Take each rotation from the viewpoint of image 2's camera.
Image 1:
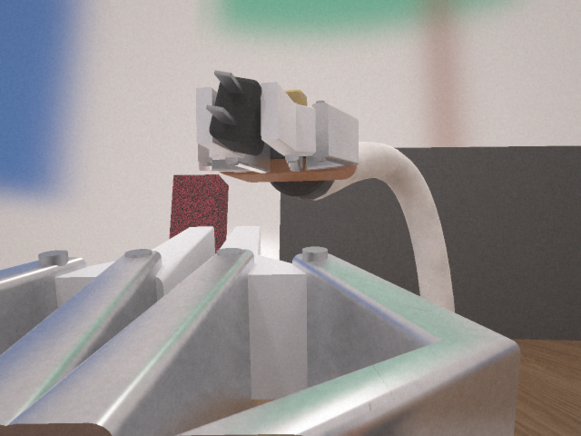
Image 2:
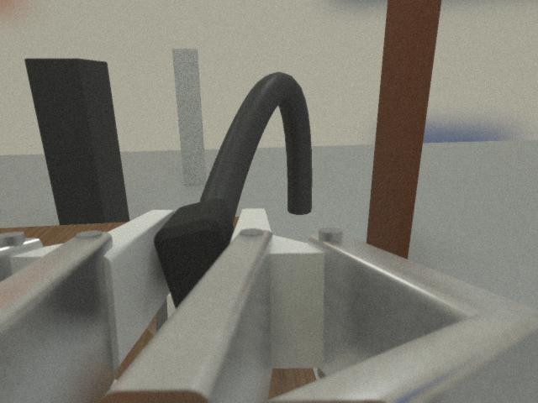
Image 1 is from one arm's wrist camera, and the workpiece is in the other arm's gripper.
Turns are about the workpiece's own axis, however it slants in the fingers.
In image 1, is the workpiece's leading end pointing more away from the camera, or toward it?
Toward
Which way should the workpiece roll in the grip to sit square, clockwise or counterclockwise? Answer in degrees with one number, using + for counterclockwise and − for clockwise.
-13
